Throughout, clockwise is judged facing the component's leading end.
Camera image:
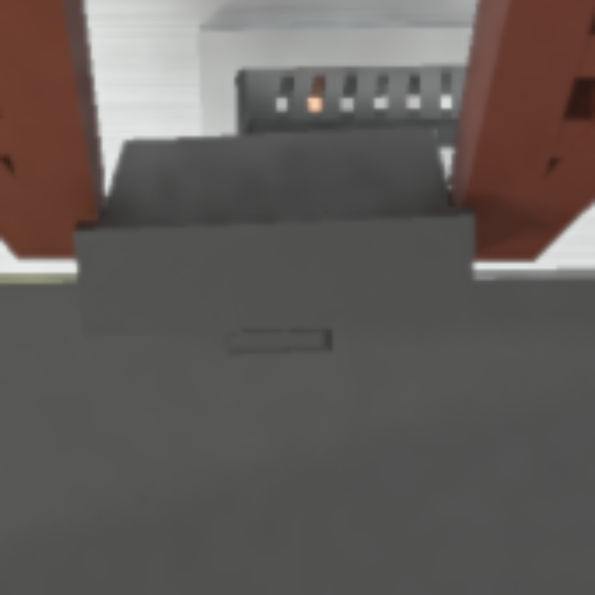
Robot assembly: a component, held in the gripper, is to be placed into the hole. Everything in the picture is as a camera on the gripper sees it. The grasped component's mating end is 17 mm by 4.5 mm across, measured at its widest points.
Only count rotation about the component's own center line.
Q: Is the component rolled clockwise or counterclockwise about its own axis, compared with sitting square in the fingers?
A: clockwise
